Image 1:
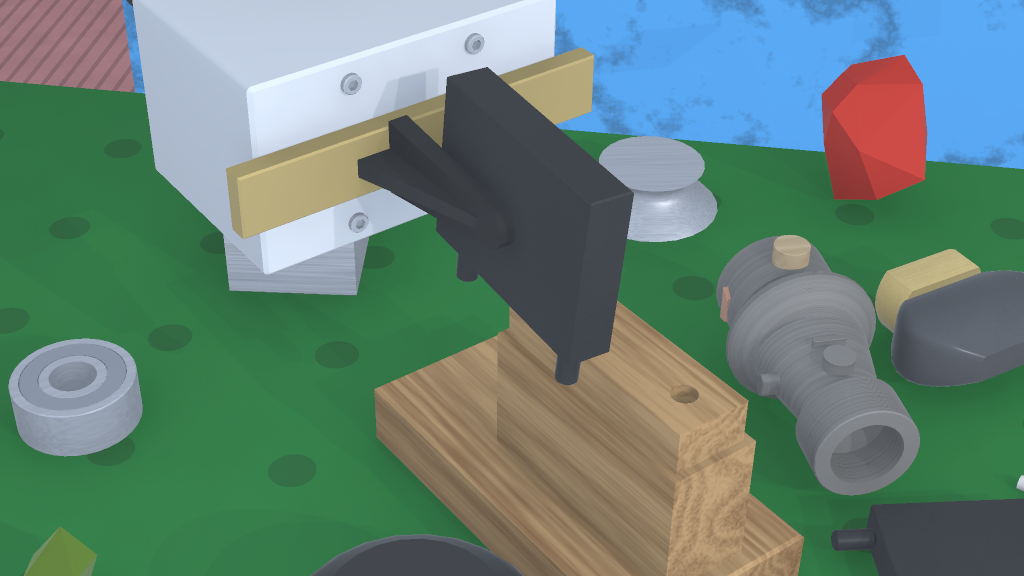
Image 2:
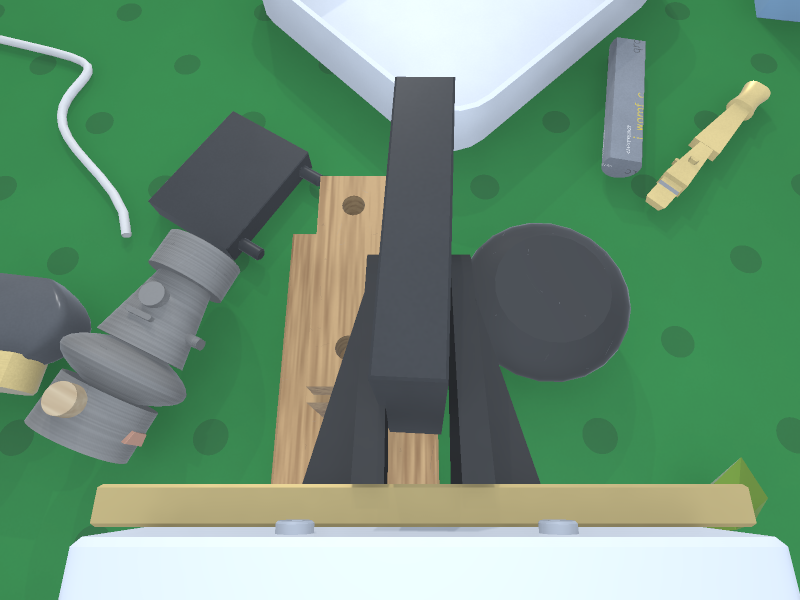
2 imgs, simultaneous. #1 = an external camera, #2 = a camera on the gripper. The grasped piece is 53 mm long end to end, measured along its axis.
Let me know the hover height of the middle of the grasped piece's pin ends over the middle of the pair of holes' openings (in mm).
3.7

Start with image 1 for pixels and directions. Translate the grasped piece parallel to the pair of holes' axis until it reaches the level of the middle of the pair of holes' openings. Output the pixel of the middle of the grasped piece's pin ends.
(514, 338)

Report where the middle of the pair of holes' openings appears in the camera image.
(624, 346)

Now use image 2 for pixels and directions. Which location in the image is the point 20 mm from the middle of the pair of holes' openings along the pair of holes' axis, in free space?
(342, 237)

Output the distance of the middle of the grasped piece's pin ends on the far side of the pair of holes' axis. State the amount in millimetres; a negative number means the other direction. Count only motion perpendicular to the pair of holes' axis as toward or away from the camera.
-18.8

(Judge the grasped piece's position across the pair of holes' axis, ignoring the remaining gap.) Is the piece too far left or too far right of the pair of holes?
right

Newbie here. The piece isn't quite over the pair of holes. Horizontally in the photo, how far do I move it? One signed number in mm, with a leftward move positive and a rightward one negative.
+17.1 mm

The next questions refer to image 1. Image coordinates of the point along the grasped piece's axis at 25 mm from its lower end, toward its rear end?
(524, 238)

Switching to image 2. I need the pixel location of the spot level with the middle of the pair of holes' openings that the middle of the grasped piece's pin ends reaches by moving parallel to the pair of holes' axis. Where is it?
(421, 332)

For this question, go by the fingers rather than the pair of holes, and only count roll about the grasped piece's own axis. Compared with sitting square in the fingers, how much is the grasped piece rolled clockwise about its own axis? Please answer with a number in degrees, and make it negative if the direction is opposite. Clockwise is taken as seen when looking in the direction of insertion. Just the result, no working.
+3

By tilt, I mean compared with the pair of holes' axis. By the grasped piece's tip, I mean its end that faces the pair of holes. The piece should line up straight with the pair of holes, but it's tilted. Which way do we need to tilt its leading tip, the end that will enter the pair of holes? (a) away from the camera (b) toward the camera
a

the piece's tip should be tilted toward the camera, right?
no

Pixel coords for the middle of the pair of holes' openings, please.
(350, 272)

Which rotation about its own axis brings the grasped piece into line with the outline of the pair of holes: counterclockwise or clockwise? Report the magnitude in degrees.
3° counterclockwise

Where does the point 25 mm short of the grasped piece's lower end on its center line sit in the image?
(420, 284)

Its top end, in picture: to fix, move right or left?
right

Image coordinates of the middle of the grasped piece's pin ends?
(421, 328)

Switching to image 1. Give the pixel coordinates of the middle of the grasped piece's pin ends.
(514, 326)
